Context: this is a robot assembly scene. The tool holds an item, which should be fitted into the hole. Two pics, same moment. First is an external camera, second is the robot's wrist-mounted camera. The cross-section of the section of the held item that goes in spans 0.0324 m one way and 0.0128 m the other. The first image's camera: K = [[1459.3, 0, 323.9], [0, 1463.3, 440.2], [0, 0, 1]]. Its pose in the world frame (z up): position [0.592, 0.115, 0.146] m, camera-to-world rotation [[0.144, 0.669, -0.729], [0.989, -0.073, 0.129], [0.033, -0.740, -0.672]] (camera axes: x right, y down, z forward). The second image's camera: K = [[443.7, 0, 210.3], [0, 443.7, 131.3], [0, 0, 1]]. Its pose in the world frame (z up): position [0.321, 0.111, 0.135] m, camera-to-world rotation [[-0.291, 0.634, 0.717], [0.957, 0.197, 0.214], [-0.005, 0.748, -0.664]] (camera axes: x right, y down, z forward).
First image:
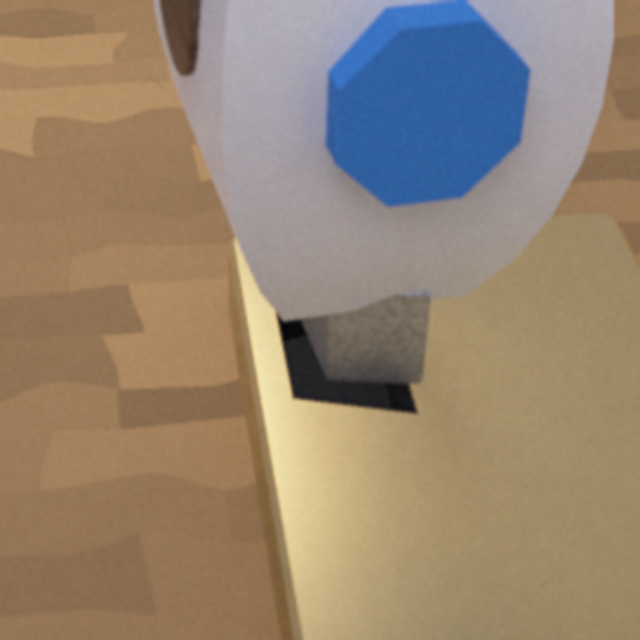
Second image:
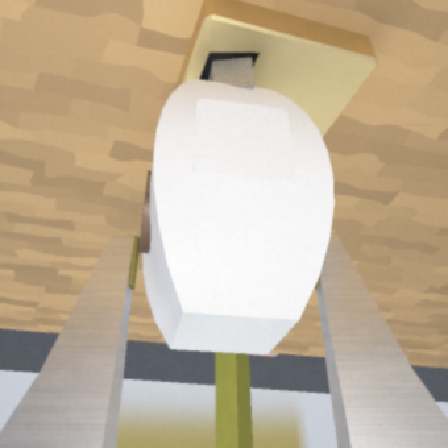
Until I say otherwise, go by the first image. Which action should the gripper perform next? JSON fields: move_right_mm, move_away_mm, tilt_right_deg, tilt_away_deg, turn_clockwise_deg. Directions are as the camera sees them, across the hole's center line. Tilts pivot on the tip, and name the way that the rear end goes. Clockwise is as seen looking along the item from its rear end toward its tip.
{"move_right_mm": -1.2, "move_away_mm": -0.8, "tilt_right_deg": 0, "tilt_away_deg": 0, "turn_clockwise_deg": 7}
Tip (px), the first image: [345, 324]
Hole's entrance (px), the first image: [337, 333]
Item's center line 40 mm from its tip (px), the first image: [358, 74]
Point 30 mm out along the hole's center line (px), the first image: [346, 154]
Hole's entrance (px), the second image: [220, 86]
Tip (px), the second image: [224, 87]
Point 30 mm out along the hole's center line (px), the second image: [220, 148]
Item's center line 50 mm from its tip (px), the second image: [226, 203]
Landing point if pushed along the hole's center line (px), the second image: [224, 85]
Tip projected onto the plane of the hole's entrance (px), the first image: [345, 330]
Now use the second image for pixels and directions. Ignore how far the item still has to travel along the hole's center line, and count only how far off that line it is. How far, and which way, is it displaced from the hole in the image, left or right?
1.4 mm right
